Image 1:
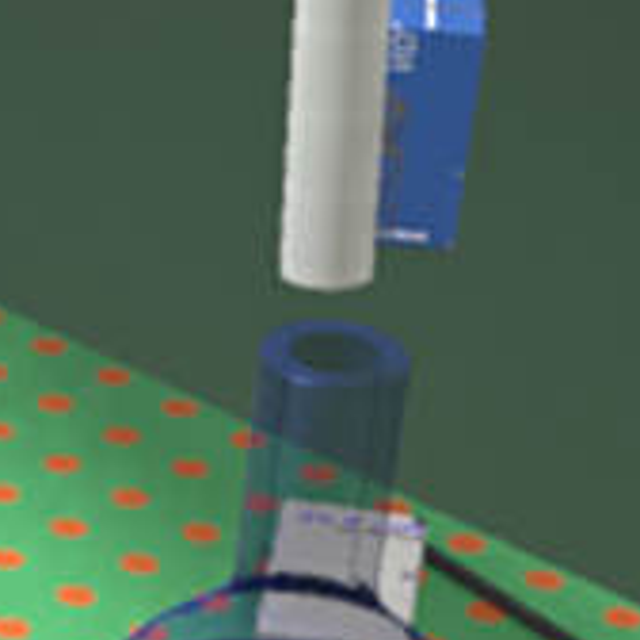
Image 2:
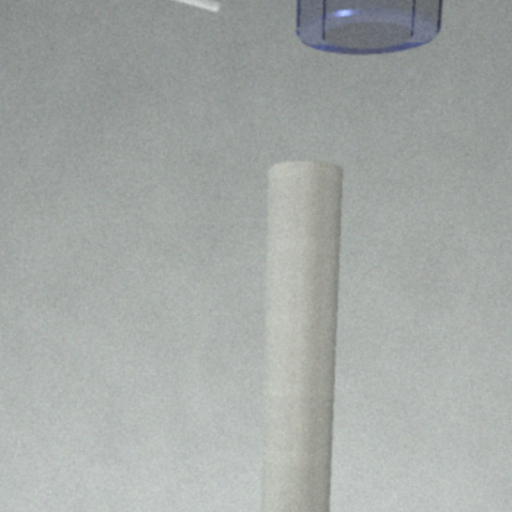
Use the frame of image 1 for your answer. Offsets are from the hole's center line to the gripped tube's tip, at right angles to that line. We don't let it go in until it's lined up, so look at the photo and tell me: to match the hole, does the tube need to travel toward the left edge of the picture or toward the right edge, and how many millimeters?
Toward the right edge, 2.2 mm
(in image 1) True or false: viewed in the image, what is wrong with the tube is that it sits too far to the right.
False
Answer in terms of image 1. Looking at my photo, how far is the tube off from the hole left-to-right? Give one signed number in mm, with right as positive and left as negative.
-2.2 mm
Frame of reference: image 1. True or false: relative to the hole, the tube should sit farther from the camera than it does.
True
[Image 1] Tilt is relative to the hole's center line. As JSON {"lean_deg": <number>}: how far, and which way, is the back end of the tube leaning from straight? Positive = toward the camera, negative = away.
{"lean_deg": -5}
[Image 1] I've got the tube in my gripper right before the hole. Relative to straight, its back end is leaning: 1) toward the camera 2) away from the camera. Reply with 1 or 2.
2
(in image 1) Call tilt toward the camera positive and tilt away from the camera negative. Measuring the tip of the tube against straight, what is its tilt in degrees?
+5°
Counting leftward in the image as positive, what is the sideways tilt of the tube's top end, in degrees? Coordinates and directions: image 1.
3°
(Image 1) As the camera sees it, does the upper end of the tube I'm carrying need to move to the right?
Yes
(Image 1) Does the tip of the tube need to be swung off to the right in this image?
No.
